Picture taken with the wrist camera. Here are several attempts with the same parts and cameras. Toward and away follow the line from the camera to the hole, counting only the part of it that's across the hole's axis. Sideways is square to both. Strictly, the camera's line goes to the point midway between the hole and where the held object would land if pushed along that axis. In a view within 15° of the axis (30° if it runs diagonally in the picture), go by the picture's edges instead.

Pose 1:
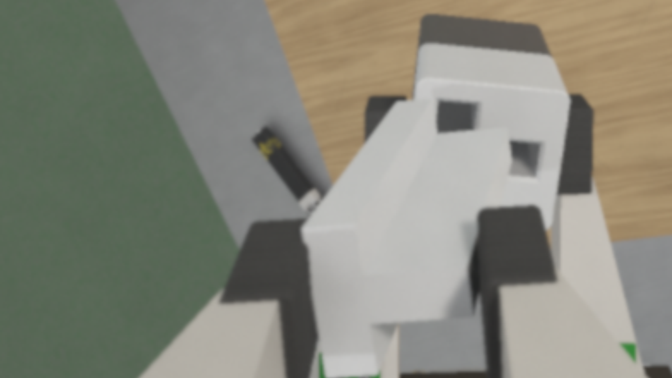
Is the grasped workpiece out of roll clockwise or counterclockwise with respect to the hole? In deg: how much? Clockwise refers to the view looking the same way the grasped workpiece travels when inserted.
Counterclockwise, 14°
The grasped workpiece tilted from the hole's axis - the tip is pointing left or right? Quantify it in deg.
Right, 9°
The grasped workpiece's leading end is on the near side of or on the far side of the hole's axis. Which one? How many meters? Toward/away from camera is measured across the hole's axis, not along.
Near side, 0.007 m
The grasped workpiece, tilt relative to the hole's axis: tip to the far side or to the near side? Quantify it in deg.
Far side, 5°

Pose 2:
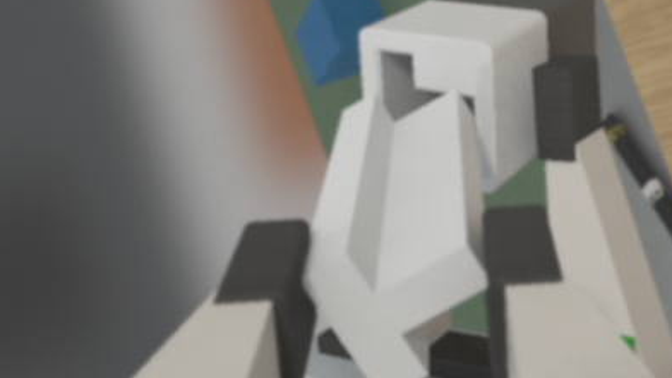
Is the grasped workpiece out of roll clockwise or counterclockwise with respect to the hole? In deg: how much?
Counterclockwise, 27°
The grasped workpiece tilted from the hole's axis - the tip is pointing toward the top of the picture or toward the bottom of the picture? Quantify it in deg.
Up, 17°
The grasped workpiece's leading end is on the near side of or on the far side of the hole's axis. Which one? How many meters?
Near side, 0.001 m
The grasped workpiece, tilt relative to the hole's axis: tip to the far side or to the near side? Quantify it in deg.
Far side, 27°

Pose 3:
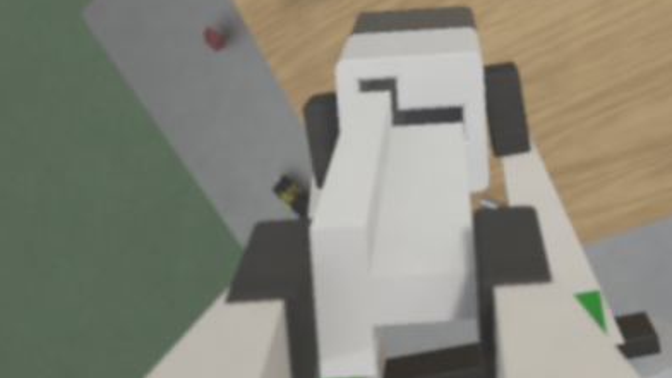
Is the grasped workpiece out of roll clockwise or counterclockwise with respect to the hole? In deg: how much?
Clockwise, 1°
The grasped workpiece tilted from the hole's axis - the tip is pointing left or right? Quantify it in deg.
0°
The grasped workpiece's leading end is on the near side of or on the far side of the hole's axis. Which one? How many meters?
Near side, 0.003 m
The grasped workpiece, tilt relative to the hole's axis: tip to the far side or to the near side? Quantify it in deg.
0°

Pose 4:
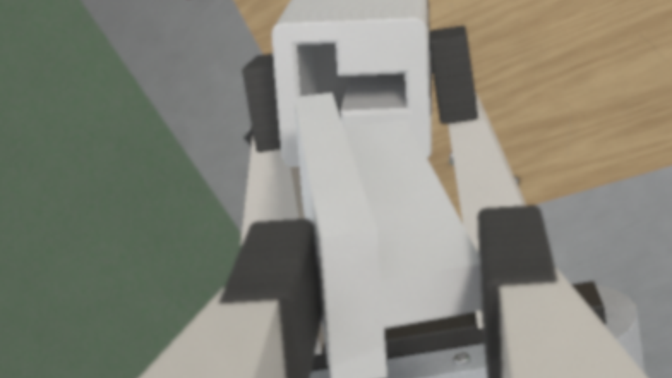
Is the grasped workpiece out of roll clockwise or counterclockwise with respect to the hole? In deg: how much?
0°
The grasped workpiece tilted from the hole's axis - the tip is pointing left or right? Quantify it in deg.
Left, 10°
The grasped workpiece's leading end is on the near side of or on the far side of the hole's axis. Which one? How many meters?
Far side, 0.006 m
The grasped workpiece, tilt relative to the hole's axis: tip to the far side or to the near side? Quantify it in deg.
Far side, 6°
